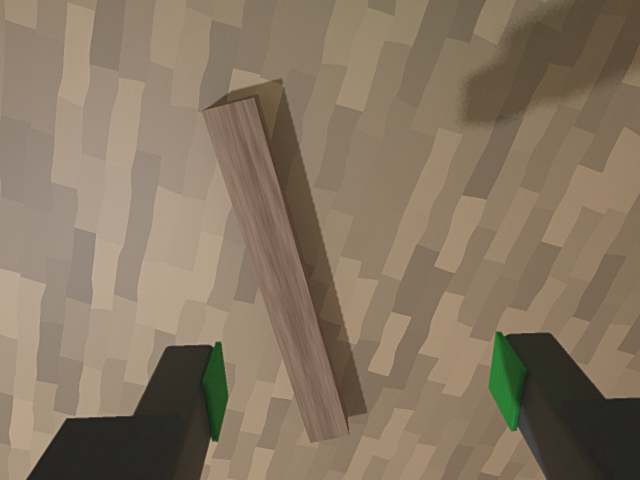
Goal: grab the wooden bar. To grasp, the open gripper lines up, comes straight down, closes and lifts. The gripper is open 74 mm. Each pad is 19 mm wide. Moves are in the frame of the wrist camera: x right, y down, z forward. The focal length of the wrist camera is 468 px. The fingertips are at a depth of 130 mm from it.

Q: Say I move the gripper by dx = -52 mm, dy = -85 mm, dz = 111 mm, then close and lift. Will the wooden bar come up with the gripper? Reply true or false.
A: true

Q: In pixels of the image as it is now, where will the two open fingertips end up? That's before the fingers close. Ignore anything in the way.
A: (167, 144) and (310, 139)

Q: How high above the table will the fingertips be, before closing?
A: 7 mm

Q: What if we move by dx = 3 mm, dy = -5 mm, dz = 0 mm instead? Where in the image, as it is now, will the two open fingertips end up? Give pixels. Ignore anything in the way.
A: (236, 350) and (502, 341)

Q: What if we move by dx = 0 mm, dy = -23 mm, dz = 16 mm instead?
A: (235, 280) and (472, 272)

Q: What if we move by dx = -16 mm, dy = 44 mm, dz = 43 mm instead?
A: (206, 457) and (406, 450)

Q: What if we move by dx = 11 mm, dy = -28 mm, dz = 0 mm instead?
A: (266, 270) and (532, 261)

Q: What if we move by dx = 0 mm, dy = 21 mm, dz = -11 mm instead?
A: (216, 463) and (507, 452)

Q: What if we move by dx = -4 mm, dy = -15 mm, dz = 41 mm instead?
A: (237, 296) and (438, 289)

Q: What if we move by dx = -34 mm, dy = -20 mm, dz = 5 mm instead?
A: (110, 294) and (367, 285)
